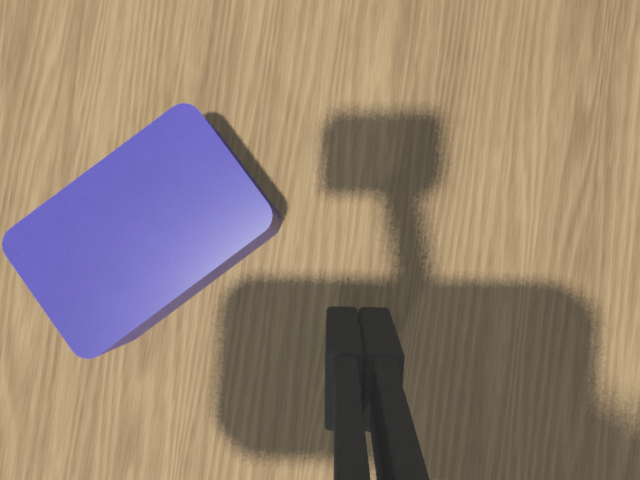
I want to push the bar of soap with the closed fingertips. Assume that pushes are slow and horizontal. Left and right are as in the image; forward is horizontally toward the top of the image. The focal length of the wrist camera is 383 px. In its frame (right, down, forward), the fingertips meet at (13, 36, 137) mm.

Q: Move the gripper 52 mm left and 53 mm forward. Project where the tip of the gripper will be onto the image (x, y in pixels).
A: (215, 194)

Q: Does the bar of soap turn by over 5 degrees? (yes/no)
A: yes

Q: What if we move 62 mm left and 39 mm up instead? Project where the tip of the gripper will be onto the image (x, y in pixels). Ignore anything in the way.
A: (130, 372)

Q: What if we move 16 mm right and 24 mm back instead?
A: (401, 408)

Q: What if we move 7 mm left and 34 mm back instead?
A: (337, 436)
